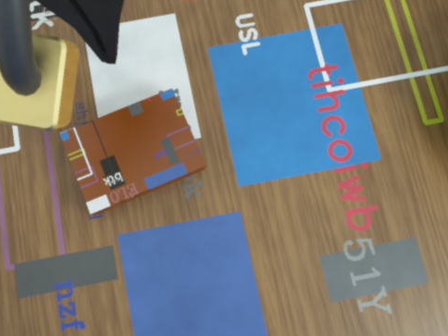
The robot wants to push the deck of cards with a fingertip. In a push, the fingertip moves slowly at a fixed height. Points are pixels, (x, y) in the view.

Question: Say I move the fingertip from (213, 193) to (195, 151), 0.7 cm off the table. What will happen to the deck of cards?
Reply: It slides, and turns counterclockwise by about 15° (seen from above).

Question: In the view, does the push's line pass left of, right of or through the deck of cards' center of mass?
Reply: Right of it

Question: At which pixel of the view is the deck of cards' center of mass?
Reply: (133, 151)
